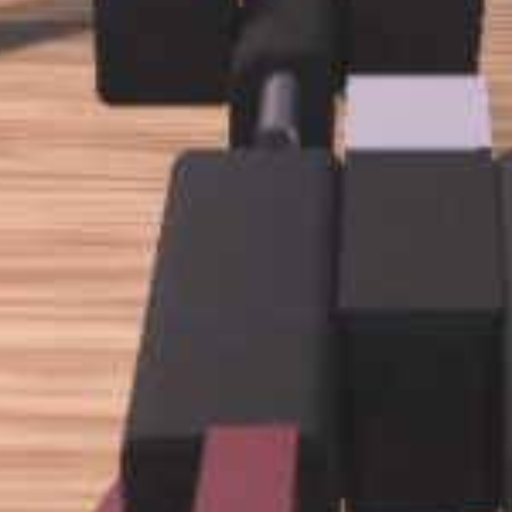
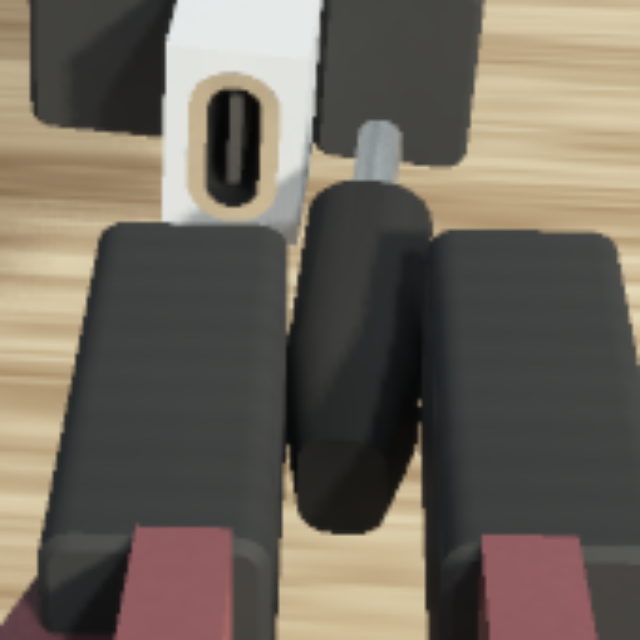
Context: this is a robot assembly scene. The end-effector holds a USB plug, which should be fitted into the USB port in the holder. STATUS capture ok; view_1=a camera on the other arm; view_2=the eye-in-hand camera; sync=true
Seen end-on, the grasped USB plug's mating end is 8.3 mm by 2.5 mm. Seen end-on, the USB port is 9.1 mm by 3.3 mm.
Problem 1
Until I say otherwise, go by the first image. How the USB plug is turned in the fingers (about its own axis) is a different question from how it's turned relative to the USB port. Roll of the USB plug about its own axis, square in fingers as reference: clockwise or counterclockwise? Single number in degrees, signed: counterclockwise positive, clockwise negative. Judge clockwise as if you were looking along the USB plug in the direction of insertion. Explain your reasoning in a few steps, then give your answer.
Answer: Across its leading end, its midline runs from [256, 181] to [296, 183]
Square in the fingers, that would run from [256, 182] to [296, 183]
So it's rolled about 0°
Answer: 0
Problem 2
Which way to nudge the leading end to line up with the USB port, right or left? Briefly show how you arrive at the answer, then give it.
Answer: Leading end at [276, 182], USB port at [416, 175]
Gap along the axis ≈ 0.1 mm
Pushed straight in, it lands at [275, 184]
Its miss has a component of 140.6 px left
Scale that way ≈ 16.03 px/mm
Offset = 140.6 / 16.03 = 8.8 mm
Answer: Right
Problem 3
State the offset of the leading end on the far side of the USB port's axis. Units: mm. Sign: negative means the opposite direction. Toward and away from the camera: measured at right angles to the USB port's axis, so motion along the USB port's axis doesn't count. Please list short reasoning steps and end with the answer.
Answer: The first image: leading end at [276, 182], USB port at [416, 175]
The second image: leading end at [378, 172], USB port at [233, 148]
Let g be the gap along the axis, d the offset away from the first image's camera, and s the offset to the right in the first image
s ≈ -8.8 mm
In the first image it looks -0.3 mm out along the axis: 0.55 g - 0.84 d - 0.05 s = -0.3
In the second image it looks -0.3 mm out along the axis: 0.63 g + 0.77 d + 0.13 s = -0.3
Solving: g = 0.1 mm, d = 1.0 mm
Answer: +1.0
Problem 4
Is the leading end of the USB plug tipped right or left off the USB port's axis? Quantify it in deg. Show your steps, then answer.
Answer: Leading end at [276, 182]
20 mm back along its center line: [290, 27]
If it were straight, that would be at [290, 27]
The difference has a component of 0.0 px left
At about 14.02 px/mm, that's 0.0 / 14.02 = 0.0 mm
Its rear end leans asin(0.0 / 20) = 0° that way
Answer: 0°
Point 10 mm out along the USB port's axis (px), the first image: [415, 93]
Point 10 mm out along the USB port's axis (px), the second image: [210, 257]
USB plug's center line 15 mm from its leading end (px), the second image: [358, 345]
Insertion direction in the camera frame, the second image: [0.11, -0.56, 0.82]
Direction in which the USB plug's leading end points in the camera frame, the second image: [0.11, -0.56, 0.82]
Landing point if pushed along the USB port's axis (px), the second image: [379, 170]
